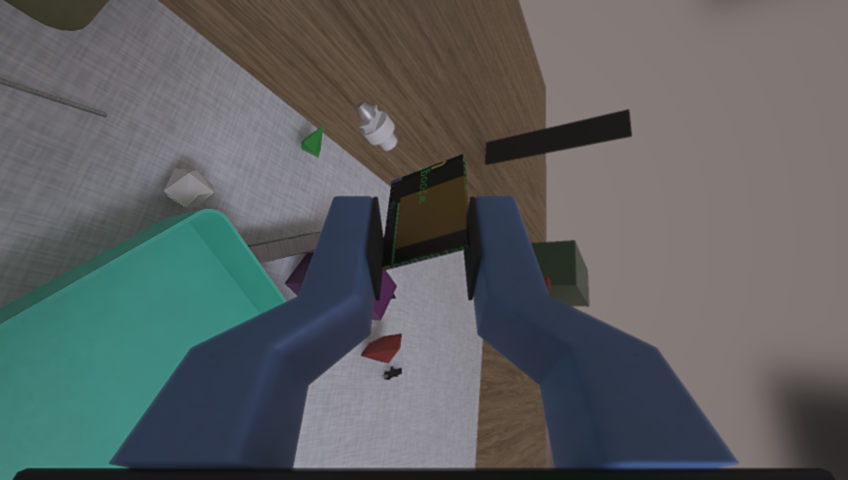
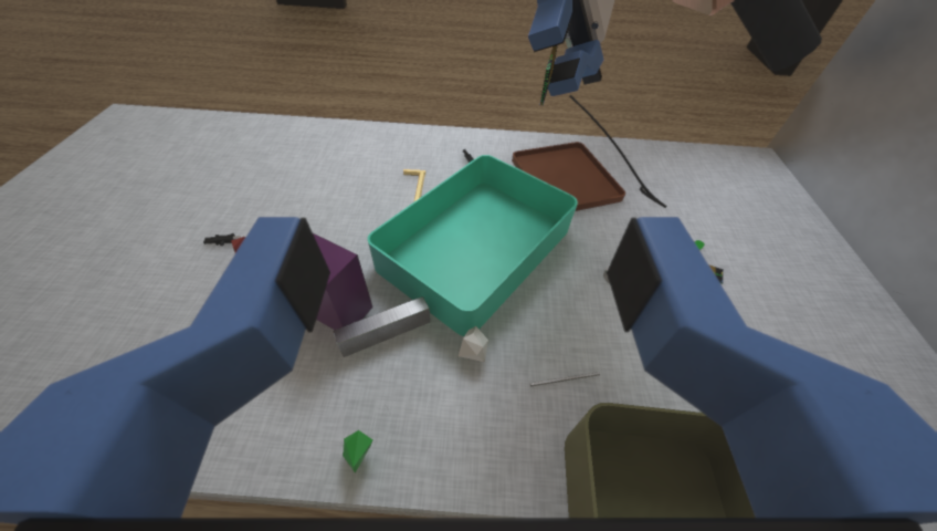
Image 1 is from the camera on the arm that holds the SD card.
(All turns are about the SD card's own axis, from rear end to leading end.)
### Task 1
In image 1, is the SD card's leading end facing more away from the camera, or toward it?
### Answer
Away
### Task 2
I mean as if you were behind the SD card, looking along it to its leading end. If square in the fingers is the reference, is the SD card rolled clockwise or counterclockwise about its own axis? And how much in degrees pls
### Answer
Counterclockwise, 27.7°
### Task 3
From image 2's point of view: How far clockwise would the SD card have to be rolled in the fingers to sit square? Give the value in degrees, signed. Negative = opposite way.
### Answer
-27.7
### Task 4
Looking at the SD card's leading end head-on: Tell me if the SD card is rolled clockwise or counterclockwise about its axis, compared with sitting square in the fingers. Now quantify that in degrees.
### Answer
Clockwise, 27.7°
